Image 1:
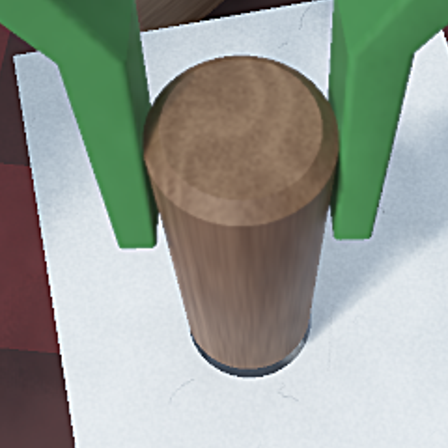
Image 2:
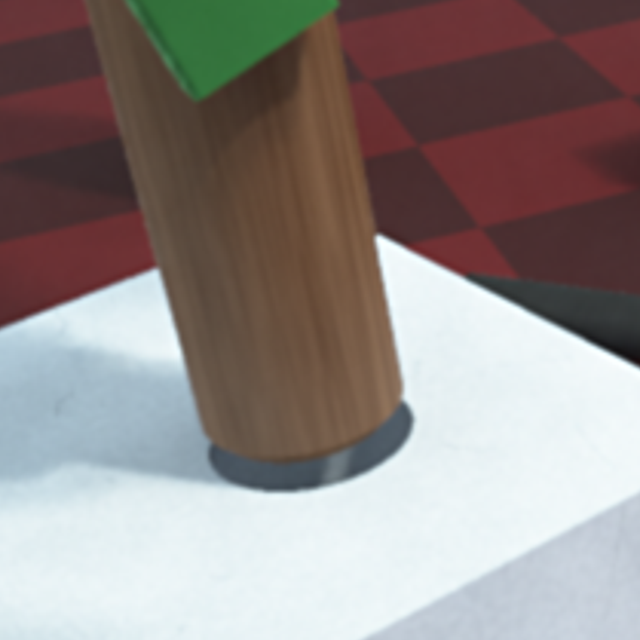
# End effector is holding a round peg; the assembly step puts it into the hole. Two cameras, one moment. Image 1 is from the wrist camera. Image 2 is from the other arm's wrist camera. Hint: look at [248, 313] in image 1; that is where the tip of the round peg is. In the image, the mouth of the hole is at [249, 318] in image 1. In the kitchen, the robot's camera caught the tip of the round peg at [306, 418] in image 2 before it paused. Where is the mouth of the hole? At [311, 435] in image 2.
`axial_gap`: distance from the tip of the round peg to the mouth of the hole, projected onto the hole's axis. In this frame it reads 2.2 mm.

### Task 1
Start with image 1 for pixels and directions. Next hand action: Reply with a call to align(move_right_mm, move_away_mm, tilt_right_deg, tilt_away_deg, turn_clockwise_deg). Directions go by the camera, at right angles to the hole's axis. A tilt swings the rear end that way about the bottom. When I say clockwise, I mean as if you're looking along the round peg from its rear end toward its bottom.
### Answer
align(0.2, -0.2, 0, 0, 0)

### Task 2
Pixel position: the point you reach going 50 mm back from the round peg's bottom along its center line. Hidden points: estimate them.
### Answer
[242, 172]

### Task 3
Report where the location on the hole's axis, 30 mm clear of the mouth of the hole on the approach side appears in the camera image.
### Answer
[247, 250]

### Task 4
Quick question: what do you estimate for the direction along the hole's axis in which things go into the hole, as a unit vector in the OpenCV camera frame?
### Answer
[-0.02, 0.33, 0.94]

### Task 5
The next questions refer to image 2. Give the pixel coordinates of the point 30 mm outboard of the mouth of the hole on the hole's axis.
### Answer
[250, 170]

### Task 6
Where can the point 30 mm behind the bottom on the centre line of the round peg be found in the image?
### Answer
[244, 149]

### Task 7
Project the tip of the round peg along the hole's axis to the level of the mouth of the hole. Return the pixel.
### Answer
[310, 436]

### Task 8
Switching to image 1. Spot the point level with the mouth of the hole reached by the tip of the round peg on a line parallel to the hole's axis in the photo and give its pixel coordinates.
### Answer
[249, 317]
